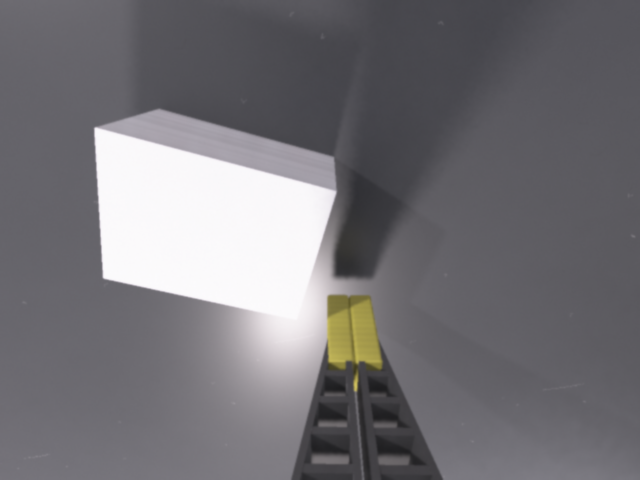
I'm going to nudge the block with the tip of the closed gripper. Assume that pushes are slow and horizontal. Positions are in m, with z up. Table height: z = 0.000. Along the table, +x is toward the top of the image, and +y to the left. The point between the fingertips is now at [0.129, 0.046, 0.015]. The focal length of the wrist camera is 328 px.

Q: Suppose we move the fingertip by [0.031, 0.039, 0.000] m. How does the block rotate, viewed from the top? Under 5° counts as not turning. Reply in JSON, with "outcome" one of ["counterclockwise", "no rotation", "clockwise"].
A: {"outcome": "clockwise"}

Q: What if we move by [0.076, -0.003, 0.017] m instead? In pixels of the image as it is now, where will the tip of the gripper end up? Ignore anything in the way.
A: [373, 134]
